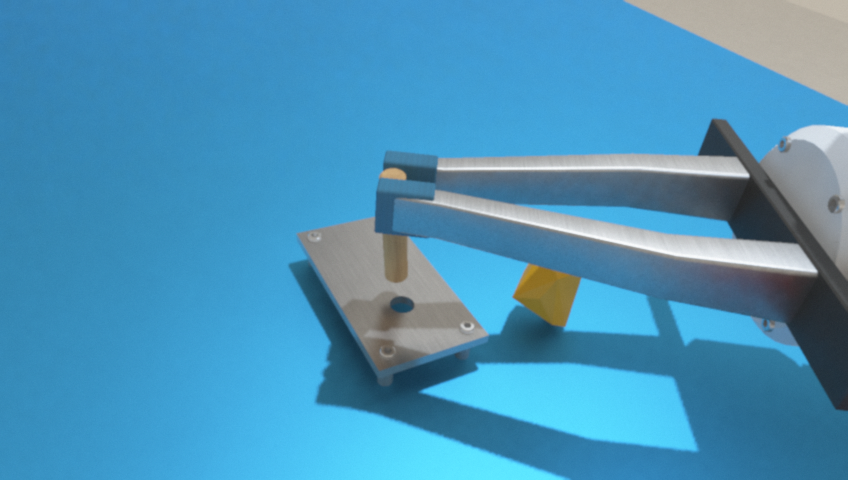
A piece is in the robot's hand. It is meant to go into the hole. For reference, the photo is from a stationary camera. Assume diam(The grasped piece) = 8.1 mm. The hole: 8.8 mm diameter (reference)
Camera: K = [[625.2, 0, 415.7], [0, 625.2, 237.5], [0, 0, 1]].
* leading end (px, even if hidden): (396, 275)
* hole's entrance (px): (402, 304)
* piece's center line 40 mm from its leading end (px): (392, 183)
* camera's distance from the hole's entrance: 22.0 cm
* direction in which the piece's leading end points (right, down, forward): [0.01, 0.74, 0.67]
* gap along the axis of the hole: 7.9 mm
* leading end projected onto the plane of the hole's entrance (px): (394, 292)
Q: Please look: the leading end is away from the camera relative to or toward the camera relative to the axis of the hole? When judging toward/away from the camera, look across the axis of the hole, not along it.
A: away
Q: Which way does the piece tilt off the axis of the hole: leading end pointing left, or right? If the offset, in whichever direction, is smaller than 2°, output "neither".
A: right
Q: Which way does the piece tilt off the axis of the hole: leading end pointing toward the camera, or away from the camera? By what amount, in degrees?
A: away, 6°
